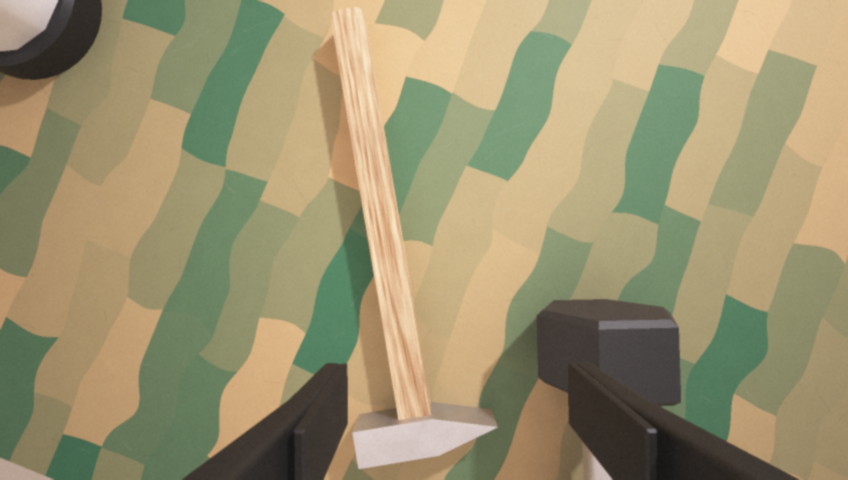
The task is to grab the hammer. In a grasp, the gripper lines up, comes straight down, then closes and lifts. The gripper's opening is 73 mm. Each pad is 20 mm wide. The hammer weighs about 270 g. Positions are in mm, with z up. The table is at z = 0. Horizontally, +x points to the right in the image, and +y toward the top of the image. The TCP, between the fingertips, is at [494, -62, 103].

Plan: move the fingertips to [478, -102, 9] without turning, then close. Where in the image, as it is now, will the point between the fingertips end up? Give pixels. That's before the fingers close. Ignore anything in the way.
[417, 390]

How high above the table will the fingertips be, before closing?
9 mm

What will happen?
It's held firmly, and lifts cleanly.

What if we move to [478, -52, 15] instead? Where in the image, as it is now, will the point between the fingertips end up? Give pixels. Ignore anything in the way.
[416, 310]

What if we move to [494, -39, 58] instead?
[448, 299]
